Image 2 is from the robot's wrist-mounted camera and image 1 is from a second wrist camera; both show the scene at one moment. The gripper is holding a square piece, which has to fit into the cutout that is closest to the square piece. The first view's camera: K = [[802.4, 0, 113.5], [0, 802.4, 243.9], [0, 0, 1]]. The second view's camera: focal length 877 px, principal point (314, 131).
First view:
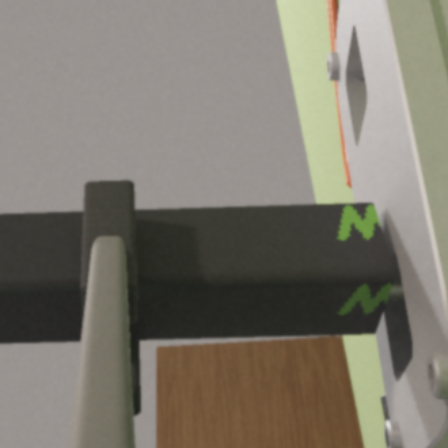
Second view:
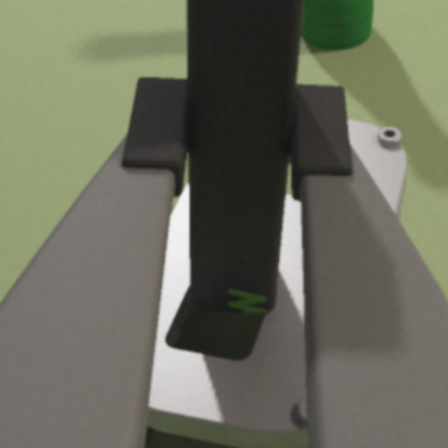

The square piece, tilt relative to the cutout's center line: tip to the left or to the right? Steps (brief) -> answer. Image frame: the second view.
Tip at (233, 278)
50 mm back along its center line: (242, 65)
If it were straight, that would be at (208, 59)
The difference has a component of 33.2 px to the right
At about 6.59 px/mm, that's 33.2 / 6.59 = 5.0 mm
Its back end leans asin(5.0 / 50) = 6° that way, so its tip points to the left
So: Left

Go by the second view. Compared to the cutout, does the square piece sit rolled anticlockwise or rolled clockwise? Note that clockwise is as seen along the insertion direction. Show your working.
Across its tip, its midline runs from (191, 276) to (276, 279)
Matched to the cutout, that would run from (193, 268) to (274, 288)
So it's rolled about 16° anticlockwise
So: Anticlockwise

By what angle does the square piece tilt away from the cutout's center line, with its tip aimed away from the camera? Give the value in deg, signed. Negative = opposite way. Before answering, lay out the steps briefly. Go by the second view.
If it were straight, the square piece would be seen about 42° from end-on
It's seen about 40° from end-on
Its back end leans 42 - 40 = 2° nearer to the camera, so its tip points further from the camera
So: 2

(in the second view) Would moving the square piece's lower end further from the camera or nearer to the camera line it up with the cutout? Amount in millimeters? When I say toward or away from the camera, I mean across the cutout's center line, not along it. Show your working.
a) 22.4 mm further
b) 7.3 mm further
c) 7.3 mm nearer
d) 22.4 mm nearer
The second view: tip at (233, 278), cutout at (218, 318)
The first view: tip at (372, 268), cutout at (395, 318)
Let g be the gap along the axis, d the offset away from the second view's camera, and s the offset to the right in the second view
s ≈ 3.8 mm
In the second view it looks 7.0 mm out along the axis: 0.63 g + 0.77 d - 0.01 s = 7.0
In the first view it looks 2.6 mm out along the axis: 0.98 g + 0.13 d - 0.14 s = 2.6
Solving: g = 2.2 mm, d = 7.3 mm
So: c

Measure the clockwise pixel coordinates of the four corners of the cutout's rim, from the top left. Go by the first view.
(395, 246), (414, 353), (395, 386), (379, 289)

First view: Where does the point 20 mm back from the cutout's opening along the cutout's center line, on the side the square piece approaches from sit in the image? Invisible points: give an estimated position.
(261, 326)

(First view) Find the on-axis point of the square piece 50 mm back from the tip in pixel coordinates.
(51, 277)

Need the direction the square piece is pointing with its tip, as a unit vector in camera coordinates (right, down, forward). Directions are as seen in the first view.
[1.00, -0.03, -0.03]

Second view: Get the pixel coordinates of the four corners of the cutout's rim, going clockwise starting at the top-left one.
(191, 278), (273, 292), (248, 363), (160, 346)

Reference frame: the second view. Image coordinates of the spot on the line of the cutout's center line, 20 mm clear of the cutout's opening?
(207, 243)

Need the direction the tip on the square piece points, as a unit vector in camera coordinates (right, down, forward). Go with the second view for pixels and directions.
[-0.09, 0.75, 0.65]

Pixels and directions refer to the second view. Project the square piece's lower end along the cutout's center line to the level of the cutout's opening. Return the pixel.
(234, 286)

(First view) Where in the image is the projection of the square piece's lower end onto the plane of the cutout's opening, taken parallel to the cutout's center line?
(387, 267)
